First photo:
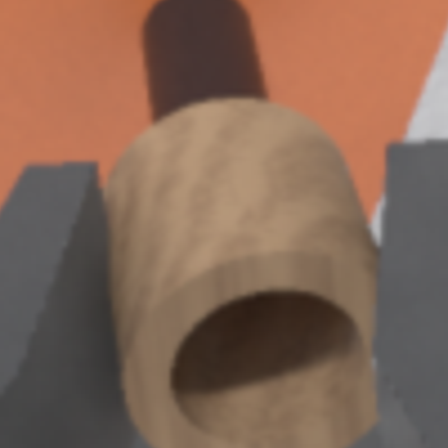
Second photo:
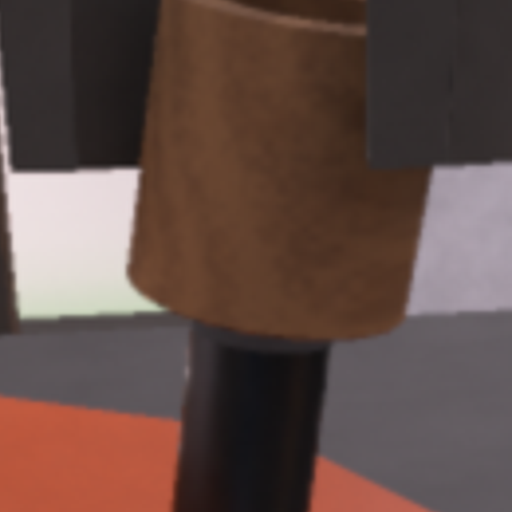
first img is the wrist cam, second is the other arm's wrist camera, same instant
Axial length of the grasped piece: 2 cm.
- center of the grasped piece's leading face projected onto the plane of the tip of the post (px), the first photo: (224, 187)
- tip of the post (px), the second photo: (261, 331)
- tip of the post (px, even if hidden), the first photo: (224, 187)
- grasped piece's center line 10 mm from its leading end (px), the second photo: (288, 152)
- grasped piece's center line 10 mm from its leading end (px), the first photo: (247, 282)
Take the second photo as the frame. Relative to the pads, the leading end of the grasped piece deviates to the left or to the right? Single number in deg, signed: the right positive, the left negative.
-14
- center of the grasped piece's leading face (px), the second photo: (265, 296)
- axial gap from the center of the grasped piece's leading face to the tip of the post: 3 mm
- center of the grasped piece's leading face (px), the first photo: (227, 205)
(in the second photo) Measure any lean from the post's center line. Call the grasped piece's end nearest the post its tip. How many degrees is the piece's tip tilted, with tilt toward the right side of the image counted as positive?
-2°
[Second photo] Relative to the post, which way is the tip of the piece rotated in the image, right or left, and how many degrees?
Left, 2 degrees
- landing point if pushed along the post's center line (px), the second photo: (261, 331)
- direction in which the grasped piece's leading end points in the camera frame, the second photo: [-0.14, 0.90, 0.41]
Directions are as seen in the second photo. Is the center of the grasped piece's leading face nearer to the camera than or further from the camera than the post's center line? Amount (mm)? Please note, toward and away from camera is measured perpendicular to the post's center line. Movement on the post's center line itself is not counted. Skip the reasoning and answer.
0 mm
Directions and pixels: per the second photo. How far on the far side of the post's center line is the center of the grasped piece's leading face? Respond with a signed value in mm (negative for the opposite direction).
0
